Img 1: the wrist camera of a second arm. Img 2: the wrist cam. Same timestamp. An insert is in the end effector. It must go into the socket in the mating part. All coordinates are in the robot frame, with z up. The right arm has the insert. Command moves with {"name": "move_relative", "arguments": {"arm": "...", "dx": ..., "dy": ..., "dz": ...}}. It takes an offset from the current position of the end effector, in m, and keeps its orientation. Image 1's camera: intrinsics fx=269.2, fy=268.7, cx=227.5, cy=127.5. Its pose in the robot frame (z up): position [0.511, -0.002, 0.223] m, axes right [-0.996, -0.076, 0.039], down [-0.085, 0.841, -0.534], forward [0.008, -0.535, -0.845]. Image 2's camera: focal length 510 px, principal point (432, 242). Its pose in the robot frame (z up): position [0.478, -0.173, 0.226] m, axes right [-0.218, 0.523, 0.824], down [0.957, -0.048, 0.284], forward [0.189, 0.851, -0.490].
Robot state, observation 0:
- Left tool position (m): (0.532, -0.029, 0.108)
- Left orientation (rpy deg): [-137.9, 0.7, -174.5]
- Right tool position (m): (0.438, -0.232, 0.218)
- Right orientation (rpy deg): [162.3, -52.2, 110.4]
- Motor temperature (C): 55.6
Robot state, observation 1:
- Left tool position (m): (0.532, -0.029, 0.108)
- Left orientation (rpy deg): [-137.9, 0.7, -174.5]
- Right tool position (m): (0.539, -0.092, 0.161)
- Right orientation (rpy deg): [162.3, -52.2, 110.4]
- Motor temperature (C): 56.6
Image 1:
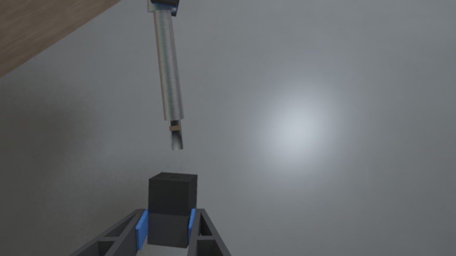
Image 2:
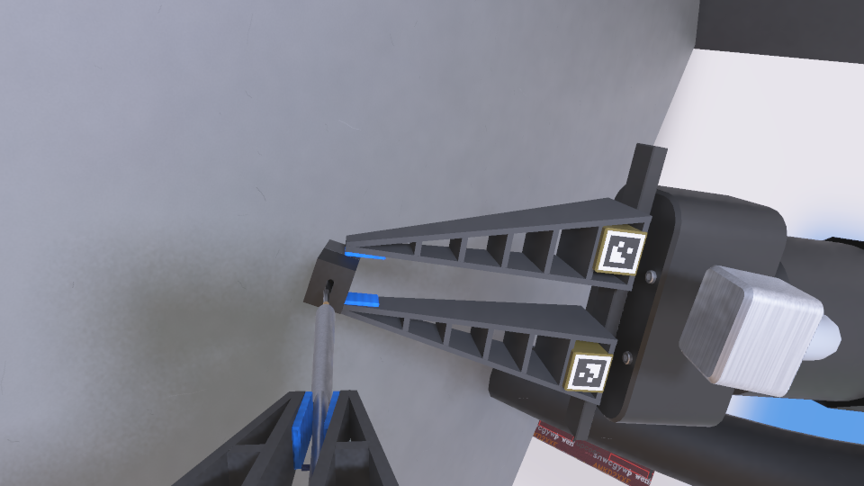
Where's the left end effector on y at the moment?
-0.029 m
